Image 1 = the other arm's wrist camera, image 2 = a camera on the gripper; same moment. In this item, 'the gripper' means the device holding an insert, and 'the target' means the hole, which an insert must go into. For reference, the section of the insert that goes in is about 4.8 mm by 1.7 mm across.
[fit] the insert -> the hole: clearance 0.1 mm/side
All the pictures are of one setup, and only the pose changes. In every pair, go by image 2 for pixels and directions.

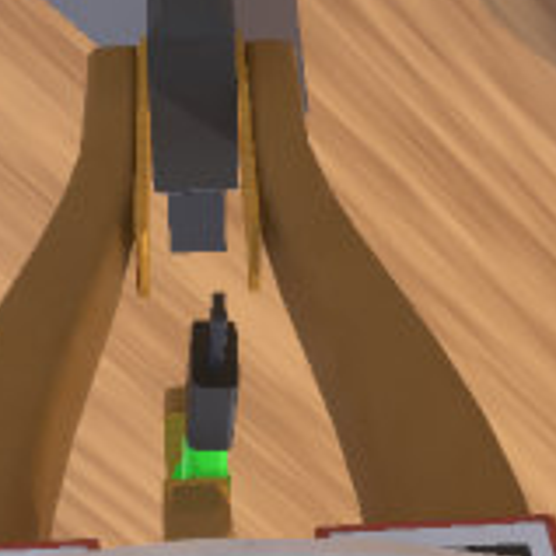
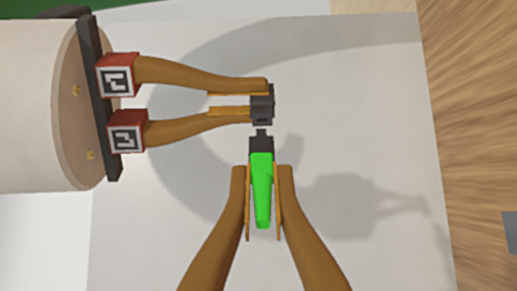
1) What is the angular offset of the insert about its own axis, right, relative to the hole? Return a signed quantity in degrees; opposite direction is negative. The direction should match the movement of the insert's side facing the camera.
-0.4
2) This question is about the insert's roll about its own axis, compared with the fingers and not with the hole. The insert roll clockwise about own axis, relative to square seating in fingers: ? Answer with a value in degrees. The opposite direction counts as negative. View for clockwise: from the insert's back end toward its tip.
0.0
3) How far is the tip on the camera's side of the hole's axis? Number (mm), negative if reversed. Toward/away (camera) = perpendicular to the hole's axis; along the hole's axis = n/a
2.4
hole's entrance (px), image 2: (262, 120)
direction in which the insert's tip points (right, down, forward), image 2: [-0.03, -0.50, 0.87]

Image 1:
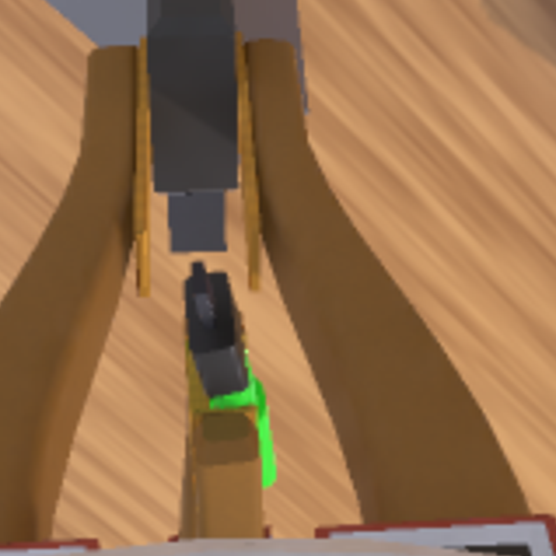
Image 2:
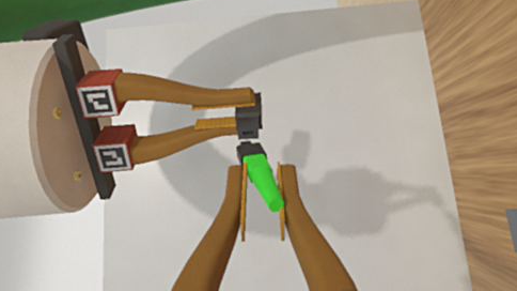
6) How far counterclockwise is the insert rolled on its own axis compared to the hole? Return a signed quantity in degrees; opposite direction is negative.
-2.9
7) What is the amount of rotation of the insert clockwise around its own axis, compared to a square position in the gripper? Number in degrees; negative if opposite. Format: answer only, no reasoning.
-1.2
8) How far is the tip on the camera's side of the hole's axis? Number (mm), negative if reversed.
-0.2
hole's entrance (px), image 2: (248, 133)
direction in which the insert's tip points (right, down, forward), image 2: [-0.25, -0.25, 0.93]
